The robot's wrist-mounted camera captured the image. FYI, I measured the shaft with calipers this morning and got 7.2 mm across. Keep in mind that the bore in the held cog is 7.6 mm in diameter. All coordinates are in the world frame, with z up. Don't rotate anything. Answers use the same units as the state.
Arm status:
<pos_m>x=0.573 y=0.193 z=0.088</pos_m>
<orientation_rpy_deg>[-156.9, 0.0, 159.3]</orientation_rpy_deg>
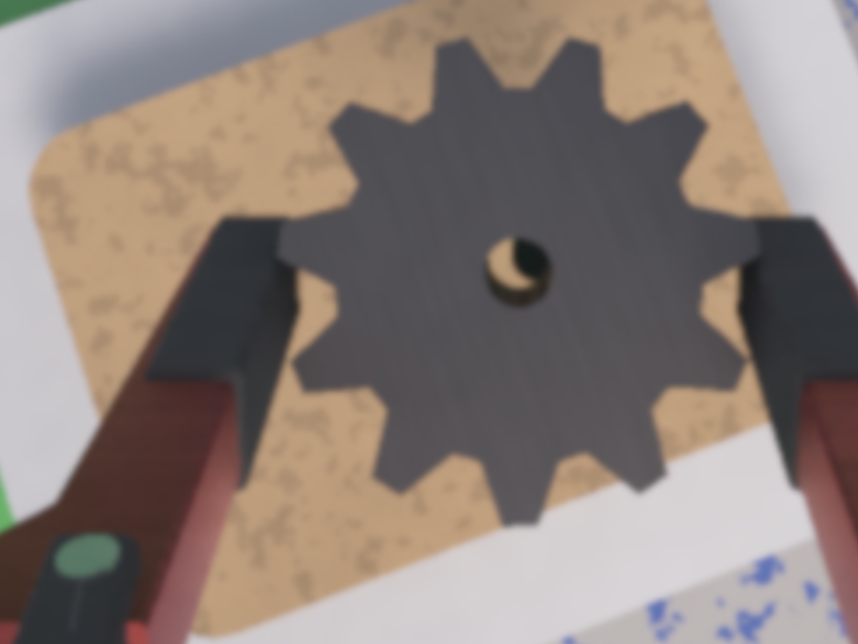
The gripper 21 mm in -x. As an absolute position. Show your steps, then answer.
Now at x=0.573 y=0.193 z=0.088
Move by x=-0.021 y=0.000 z=0.000
x: 0.573 - 0.021 = 0.552
y: 0.193 + 0.000 = 0.193
z: 0.088 + 0.000 = 0.088
=> x=0.552 y=0.193 z=0.088
